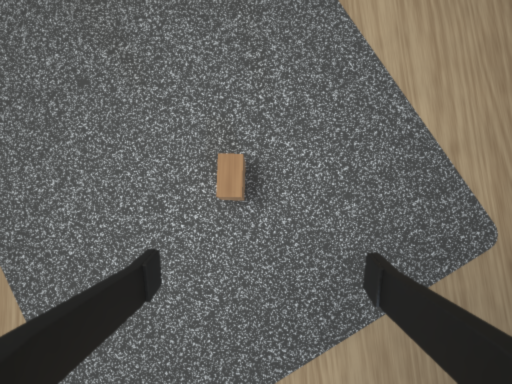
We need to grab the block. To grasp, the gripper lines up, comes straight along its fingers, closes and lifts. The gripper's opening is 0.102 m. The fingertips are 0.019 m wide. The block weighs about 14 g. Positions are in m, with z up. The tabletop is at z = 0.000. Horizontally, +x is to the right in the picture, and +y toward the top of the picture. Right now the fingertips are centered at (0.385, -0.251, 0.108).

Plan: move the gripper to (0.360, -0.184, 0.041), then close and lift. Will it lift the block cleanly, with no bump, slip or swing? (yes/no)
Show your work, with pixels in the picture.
Open fingertips: (163, 165) and (295, 166)
Their height above the table: 0.041 m
Way in: clear.
Between the pads: nothing. They close 0.007 m short of it.
Answer: no

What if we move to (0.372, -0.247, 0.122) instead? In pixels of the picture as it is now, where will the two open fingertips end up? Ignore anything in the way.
(121, 263) and (345, 267)

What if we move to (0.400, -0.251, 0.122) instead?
(182, 271) and (407, 275)
